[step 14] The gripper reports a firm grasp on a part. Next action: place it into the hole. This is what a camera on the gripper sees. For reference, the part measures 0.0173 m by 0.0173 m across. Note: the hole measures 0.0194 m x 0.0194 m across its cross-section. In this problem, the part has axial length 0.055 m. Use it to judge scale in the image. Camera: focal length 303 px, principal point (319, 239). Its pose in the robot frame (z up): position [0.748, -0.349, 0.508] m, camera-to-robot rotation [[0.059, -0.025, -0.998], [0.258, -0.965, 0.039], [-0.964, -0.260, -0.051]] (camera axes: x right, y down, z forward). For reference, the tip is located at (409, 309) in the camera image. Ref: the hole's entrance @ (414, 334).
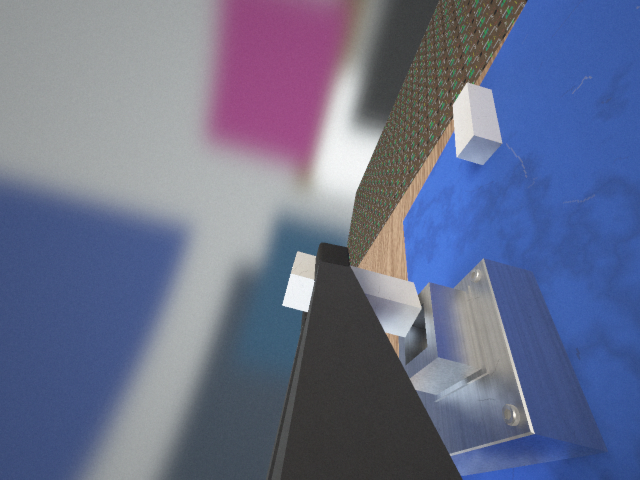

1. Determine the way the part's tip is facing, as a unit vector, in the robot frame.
[0.00, 0.00, -1.00]
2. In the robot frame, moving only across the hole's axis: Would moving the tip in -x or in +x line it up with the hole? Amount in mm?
7.9 mm +x
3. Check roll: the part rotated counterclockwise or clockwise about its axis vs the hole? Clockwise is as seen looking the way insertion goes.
Counterclockwise
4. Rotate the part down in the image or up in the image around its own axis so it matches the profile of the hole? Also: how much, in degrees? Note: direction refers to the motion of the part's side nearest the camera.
17° down
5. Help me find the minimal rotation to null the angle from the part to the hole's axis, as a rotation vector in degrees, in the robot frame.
[0, 0, 0]
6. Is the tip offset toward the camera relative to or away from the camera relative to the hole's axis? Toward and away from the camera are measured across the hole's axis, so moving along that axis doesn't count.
Away
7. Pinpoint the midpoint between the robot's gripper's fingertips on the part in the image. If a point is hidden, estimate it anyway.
(324, 279)
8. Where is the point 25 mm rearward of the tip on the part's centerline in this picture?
(355, 295)
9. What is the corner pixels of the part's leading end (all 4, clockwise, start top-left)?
(414, 282), (422, 308), (405, 337), (399, 310)
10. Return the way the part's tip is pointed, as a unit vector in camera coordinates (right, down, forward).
[0.96, 0.26, 0.05]
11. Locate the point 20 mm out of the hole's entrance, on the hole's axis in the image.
(368, 322)
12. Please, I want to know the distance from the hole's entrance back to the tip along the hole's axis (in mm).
1.3
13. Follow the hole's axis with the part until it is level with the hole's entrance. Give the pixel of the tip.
(412, 310)
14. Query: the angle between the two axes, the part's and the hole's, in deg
0
